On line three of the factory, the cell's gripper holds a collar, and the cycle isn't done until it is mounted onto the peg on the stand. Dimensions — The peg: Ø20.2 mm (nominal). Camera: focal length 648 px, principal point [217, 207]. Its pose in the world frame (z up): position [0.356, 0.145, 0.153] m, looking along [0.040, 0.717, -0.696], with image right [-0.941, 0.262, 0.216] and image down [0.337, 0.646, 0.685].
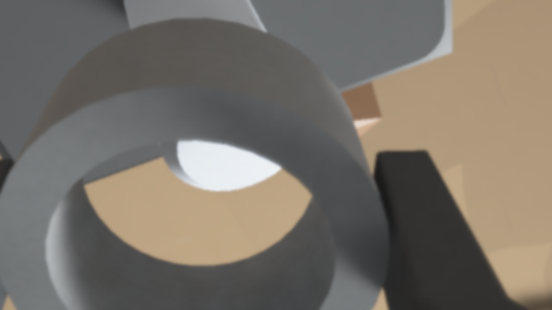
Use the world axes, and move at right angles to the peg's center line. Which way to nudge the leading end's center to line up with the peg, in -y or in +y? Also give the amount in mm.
+y, 4.5 mm
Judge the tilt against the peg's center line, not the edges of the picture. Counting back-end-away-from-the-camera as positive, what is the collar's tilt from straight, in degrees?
-13.3 degrees
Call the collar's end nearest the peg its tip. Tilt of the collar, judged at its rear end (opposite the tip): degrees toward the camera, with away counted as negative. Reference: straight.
13.3°
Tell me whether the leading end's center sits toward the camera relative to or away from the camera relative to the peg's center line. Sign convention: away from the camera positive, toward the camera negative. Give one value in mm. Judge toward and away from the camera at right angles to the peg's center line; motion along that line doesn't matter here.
-4.4
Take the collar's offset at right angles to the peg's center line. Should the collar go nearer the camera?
No
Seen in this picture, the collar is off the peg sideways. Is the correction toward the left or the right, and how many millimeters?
Toward the right, 5.9 mm
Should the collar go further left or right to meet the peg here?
right
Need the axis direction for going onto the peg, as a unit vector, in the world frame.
[0.00, 0.00, -1.00]
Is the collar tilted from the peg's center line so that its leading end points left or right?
right
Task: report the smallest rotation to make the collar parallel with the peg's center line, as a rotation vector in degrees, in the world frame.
[-13, -10, 0]
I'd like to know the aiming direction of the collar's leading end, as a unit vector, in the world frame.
[-0.18, 0.23, -0.96]
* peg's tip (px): [238, 143]
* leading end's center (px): [198, 174]
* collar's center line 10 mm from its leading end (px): [194, 224]
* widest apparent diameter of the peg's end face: 123 px
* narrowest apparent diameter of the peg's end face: 92 px
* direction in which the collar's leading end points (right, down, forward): [0.02, -0.57, 0.82]
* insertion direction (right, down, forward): [-0.22, -0.68, 0.70]
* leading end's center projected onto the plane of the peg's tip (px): [186, 133]
